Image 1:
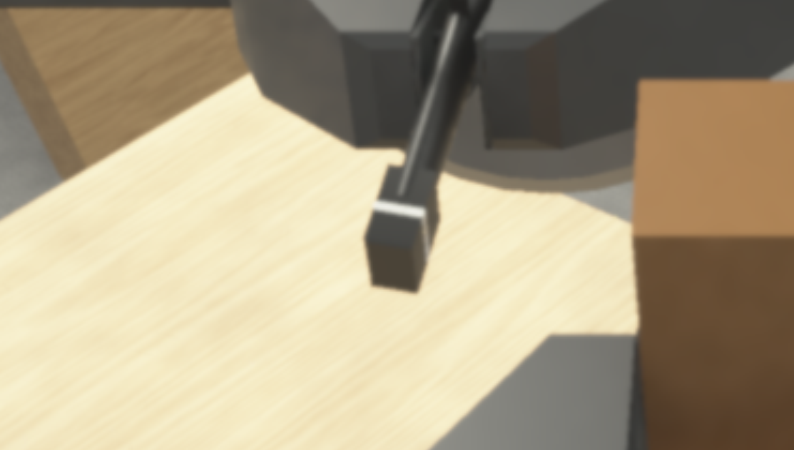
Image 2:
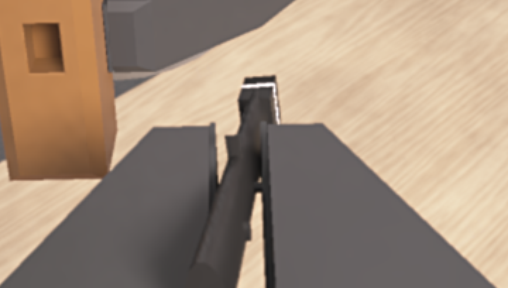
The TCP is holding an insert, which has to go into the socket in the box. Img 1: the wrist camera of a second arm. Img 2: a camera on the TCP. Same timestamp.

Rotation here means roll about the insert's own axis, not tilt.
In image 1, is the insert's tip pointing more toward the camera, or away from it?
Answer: toward
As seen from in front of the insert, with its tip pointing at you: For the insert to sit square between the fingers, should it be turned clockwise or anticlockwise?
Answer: anticlockwise
